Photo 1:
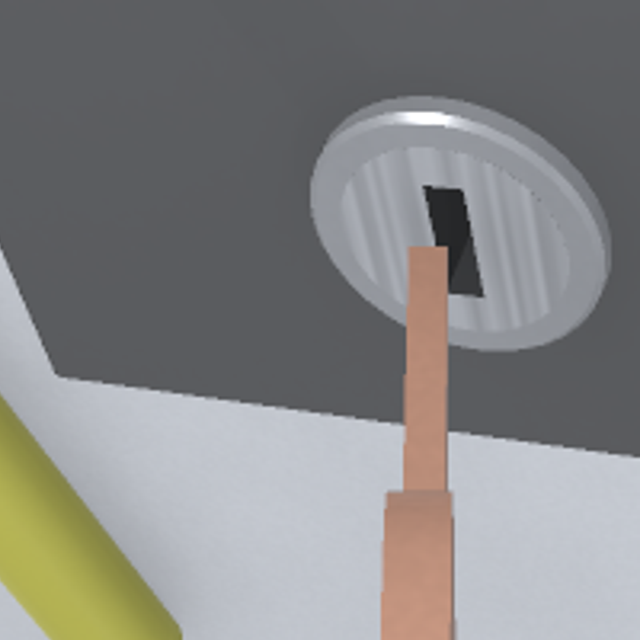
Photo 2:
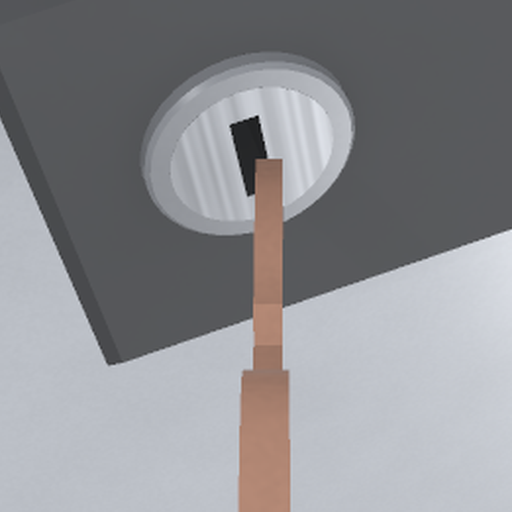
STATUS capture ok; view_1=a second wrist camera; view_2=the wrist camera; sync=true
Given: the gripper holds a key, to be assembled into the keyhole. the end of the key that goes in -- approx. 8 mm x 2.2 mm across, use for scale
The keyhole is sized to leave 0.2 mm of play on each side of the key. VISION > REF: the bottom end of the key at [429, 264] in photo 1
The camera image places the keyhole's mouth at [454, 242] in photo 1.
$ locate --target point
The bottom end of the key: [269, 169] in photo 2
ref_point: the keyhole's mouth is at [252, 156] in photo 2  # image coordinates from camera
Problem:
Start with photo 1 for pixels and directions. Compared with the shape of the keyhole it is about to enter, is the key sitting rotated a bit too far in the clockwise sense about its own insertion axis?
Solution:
Yes
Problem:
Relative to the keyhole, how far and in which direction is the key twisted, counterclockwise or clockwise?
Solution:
It's twisted 8.1° clockwise.
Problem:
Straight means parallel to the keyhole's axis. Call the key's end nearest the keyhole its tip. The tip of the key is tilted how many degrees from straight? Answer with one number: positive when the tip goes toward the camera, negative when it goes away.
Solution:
-9.8°
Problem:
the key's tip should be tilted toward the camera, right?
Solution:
yes
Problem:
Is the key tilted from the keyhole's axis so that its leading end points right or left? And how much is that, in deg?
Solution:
left, 15.0°
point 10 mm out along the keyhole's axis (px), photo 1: [401, 370]
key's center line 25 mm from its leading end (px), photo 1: [424, 597]
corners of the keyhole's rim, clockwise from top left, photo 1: [422, 184], [463, 189], [485, 297], [446, 293]
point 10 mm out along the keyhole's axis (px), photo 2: [288, 241]
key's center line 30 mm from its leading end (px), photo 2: [267, 489]
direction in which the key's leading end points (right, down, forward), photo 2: [0.00, -0.88, 0.48]
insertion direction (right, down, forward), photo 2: [-0.30, -0.80, 0.52]
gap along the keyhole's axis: 2 mm
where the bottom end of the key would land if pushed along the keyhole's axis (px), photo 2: [262, 153]
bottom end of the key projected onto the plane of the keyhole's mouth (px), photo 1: [439, 240]
